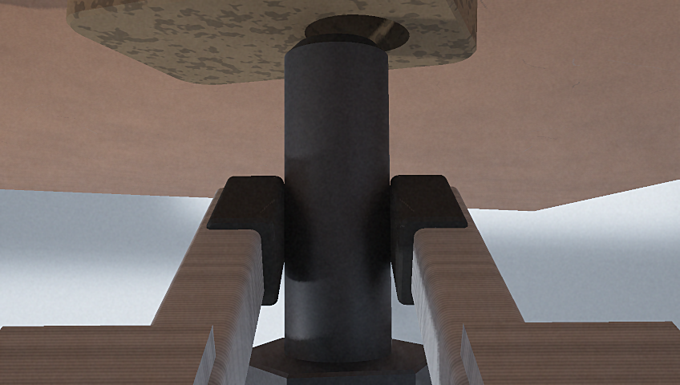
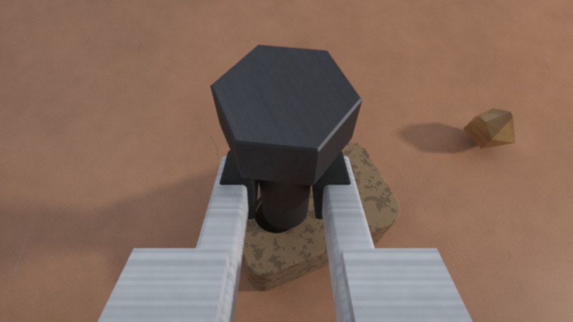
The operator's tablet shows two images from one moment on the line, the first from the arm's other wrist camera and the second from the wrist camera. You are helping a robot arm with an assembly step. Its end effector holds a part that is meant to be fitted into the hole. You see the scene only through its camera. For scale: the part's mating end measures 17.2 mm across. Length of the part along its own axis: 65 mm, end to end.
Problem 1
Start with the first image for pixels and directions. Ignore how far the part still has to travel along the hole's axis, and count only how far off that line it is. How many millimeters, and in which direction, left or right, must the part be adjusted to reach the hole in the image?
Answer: 3.4 mm, right
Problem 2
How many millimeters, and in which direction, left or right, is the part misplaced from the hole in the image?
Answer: 3.4 mm, left
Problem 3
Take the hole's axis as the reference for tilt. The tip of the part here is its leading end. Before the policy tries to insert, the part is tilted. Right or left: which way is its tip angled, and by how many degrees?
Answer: Left, 2.7 degrees
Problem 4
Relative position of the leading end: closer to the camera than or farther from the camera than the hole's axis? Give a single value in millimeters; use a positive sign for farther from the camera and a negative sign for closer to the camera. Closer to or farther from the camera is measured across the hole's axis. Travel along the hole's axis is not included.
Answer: 0.0
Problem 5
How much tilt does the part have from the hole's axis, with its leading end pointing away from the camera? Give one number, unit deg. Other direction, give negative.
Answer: -1.6
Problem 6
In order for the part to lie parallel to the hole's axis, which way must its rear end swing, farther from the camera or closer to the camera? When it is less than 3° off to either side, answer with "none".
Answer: none
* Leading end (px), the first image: x=336, y=47
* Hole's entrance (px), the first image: x=356, y=35
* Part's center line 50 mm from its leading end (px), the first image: x=338, y=353
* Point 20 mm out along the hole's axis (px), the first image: x=352, y=154
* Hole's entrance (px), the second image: x=276, y=211
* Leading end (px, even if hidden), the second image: x=285, y=209
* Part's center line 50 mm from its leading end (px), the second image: x=285, y=131
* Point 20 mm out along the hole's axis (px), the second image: x=277, y=189
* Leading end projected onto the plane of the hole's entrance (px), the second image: x=284, y=211
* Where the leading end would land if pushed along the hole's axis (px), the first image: x=336, y=34
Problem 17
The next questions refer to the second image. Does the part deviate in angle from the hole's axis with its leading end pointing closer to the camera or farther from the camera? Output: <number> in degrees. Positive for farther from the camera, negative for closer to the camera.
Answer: -1.4
